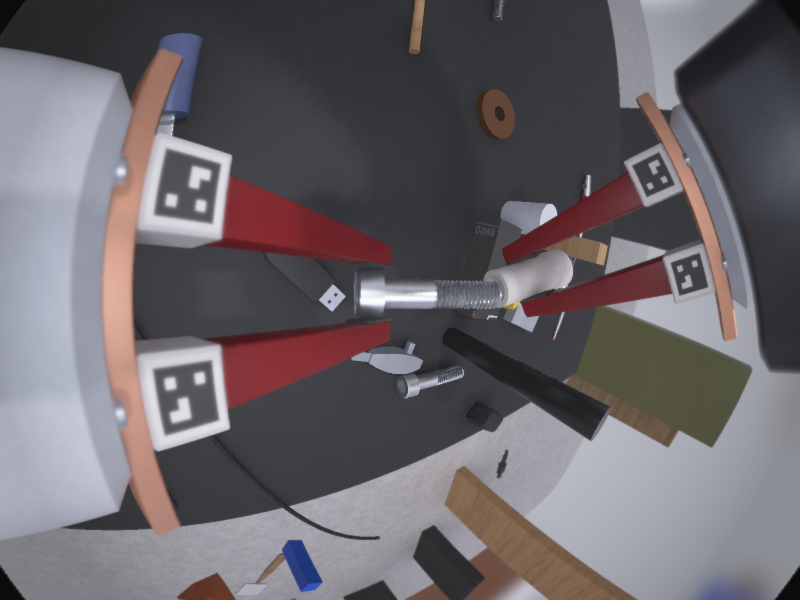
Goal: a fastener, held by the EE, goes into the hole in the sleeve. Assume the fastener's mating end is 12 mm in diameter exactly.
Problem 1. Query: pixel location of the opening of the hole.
[495, 289]
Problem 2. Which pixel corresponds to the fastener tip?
[494, 295]
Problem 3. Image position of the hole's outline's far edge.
[487, 291]
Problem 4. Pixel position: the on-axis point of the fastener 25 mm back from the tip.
[440, 294]
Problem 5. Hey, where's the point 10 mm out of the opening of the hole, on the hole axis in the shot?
[478, 294]
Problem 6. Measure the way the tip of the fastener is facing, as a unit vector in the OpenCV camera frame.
[0.97, 0.01, 0.22]
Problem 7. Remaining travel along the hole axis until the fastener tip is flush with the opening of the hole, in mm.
4.9 mm
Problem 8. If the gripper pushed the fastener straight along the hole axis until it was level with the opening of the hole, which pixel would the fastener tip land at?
[503, 292]
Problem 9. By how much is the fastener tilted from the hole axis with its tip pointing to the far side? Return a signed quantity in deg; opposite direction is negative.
-5
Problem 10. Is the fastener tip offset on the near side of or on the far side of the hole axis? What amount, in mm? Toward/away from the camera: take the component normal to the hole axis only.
4.7 mm to the near side
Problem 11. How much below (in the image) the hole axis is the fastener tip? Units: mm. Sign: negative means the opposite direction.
2.4
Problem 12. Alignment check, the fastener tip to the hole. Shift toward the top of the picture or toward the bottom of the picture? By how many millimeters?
2.4 mm up
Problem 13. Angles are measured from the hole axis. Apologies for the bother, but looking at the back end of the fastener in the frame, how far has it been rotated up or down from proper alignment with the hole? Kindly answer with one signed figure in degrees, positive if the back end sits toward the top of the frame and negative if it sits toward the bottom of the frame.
+17°
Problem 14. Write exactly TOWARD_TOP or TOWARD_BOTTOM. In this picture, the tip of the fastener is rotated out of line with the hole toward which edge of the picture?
TOWARD_BOTTOM
